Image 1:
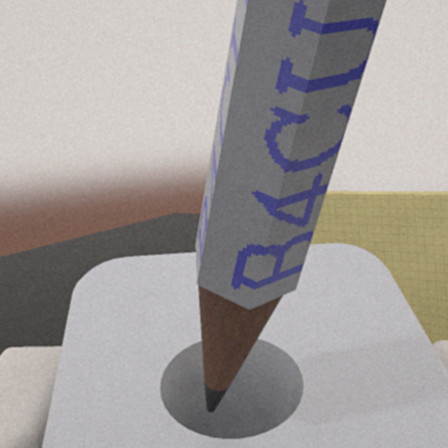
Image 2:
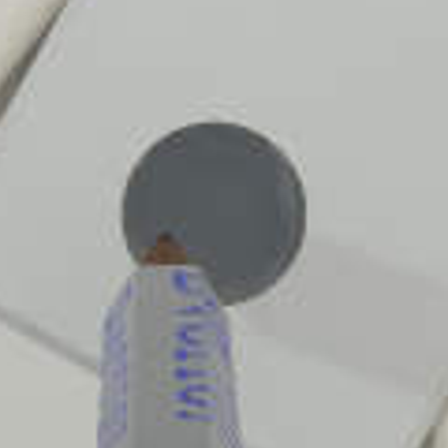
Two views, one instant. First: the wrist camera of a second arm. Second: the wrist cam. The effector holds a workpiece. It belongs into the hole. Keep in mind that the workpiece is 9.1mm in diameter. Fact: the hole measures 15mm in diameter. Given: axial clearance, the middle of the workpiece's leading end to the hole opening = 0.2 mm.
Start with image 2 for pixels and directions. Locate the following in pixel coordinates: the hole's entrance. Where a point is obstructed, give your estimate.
(214, 214)

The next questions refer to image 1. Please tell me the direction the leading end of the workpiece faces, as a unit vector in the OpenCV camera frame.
[-0.17, 0.79, 0.59]

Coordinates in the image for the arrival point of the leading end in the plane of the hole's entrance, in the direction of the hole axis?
(210, 410)

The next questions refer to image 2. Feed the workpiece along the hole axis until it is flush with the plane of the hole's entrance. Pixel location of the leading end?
(165, 238)

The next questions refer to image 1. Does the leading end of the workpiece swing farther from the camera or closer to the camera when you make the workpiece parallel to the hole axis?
Closer

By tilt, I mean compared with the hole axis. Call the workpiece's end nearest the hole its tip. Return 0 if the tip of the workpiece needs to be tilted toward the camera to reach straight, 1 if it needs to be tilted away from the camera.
0

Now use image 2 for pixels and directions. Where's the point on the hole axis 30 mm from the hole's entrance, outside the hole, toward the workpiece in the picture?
(215, 224)

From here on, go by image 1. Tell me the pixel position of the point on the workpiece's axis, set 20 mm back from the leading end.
(244, 265)

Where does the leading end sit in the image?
(210, 408)

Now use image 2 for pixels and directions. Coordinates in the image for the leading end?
(165, 238)

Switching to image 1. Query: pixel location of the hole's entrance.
(232, 382)

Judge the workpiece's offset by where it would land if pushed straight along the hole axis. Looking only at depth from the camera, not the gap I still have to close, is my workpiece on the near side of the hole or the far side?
It's on the near side.

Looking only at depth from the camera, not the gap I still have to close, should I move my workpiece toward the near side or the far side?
Toward the far side.

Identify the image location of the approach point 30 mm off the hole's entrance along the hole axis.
(228, 110)

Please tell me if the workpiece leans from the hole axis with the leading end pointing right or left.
Left

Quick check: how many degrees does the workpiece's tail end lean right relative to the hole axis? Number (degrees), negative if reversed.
9.2

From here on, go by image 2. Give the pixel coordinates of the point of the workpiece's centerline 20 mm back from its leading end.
(166, 317)

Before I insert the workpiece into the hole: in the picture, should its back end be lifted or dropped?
Lifted

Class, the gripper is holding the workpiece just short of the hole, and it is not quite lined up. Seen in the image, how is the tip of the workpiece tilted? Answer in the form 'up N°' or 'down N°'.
up 14.8°

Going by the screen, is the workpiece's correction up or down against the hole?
The correction is up on the screen.

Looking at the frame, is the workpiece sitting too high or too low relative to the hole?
Too low
